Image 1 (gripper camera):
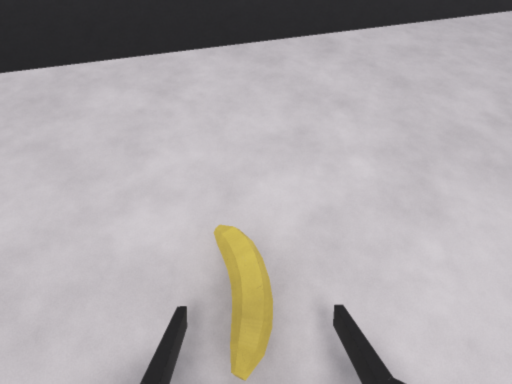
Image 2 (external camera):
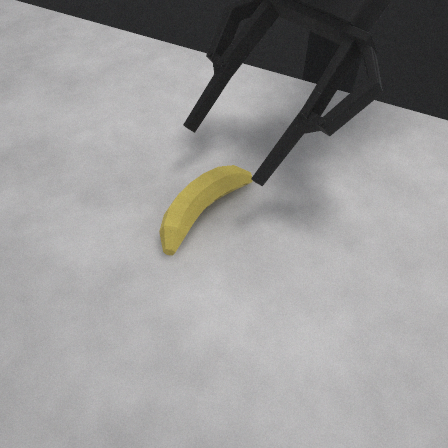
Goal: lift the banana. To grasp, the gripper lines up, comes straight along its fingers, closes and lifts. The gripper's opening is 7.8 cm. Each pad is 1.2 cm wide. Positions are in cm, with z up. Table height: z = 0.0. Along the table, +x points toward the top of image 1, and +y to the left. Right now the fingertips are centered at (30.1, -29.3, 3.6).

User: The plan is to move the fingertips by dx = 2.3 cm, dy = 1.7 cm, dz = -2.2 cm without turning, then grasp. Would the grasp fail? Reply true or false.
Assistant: false

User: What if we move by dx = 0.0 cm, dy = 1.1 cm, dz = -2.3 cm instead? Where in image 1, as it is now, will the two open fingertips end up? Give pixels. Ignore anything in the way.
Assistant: (174, 328) and (306, 326)
